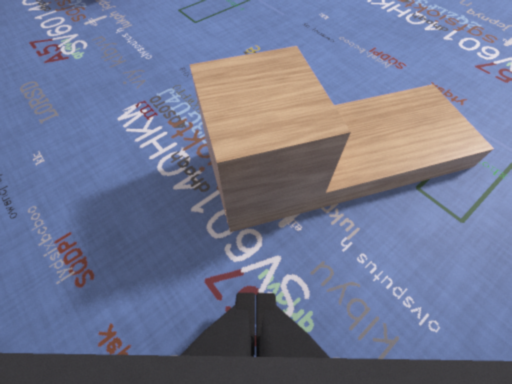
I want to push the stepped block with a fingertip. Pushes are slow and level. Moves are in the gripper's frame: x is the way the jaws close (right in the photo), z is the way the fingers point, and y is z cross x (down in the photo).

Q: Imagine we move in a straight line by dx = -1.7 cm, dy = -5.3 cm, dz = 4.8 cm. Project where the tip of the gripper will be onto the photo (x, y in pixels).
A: (227, 161)

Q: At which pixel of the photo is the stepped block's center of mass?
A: (309, 143)

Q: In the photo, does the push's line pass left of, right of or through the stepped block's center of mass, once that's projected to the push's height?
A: Left of it

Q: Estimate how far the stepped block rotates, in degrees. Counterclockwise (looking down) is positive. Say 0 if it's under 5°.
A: -24
